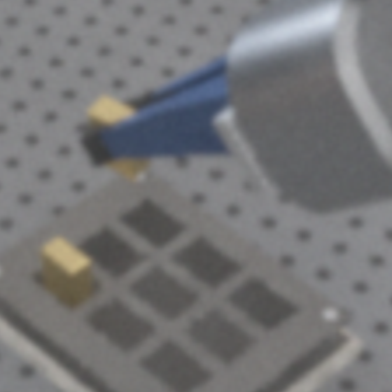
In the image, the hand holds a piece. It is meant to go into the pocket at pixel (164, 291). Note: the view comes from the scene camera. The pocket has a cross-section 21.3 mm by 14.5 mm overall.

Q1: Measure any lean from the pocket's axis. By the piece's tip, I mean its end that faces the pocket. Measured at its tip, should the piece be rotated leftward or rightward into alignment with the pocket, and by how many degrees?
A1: Leftward, 6°

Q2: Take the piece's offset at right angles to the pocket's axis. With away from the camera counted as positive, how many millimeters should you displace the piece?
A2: -12.2 mm

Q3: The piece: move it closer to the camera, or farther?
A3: Closer

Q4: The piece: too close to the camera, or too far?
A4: Too far

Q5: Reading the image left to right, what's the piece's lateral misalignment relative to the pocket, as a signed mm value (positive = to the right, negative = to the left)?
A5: -10.9 mm
